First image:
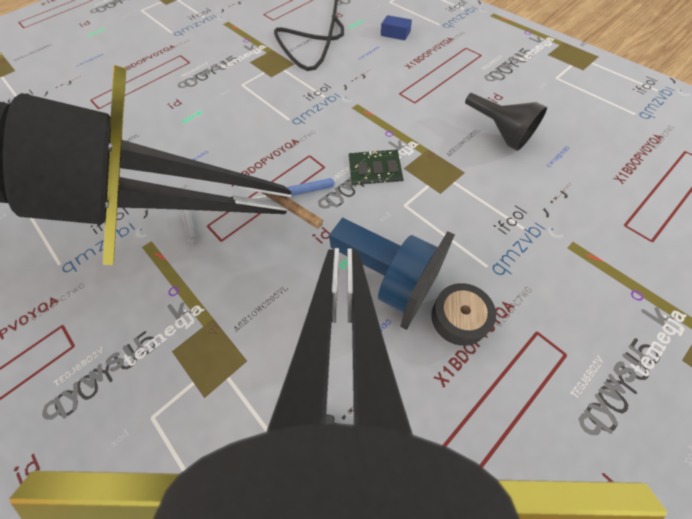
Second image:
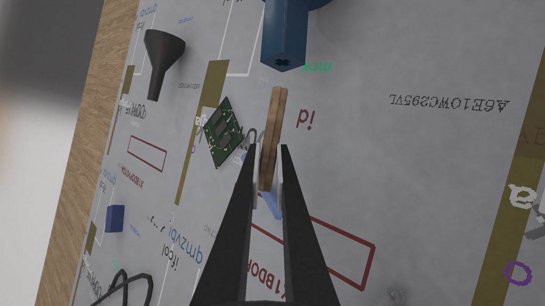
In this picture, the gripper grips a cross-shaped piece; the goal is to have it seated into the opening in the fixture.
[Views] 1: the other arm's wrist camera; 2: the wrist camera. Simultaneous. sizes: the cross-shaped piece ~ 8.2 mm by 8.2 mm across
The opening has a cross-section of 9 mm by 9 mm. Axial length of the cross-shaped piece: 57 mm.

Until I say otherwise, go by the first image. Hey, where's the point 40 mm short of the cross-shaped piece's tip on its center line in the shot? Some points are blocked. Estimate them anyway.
[280, 198]
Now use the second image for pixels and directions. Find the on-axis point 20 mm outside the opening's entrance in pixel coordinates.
[279, 97]
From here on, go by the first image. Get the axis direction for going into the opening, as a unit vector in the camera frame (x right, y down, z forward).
[0.85, 0.45, -0.29]
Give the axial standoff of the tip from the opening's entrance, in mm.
15 mm
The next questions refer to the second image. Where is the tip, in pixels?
[280, 88]
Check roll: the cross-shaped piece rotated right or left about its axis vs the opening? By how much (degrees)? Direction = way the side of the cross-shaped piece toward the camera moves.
Can't tell exactly from this view: probably between 22° right and 54° right. A closer look or another angle would help.
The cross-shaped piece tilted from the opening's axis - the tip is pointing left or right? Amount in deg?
right, 5°
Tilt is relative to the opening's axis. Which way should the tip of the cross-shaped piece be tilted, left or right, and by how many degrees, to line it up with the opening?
Left, 5 degrees
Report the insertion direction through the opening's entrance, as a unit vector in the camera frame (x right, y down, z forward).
[0.08, -0.99, 0.15]
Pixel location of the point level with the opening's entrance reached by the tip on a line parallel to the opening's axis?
[282, 63]
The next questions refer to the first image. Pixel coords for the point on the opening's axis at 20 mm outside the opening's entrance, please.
[314, 221]
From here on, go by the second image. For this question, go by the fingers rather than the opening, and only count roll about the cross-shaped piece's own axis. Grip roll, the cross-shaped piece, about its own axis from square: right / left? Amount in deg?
Can't tell exactly from this view: somewhere between 39° left and 7° left. I'd look again from closer, or from another side.
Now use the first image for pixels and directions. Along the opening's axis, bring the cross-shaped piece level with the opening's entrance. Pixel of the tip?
[336, 232]
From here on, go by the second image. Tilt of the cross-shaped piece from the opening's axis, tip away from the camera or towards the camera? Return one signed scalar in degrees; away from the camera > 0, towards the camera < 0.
-1
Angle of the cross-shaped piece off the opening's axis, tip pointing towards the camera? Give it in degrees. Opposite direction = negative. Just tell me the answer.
1
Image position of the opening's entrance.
[282, 63]
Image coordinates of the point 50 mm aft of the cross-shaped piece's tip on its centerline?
[264, 178]
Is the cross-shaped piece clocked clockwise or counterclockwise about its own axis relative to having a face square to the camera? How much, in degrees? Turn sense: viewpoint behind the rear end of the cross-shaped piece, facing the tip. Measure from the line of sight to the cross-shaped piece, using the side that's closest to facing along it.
Unclear from this view: probably between 9° counterclockwise and 41° counterclockwise. A closer look or another angle would help.
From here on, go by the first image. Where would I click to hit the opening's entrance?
[336, 232]
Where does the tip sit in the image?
[320, 224]
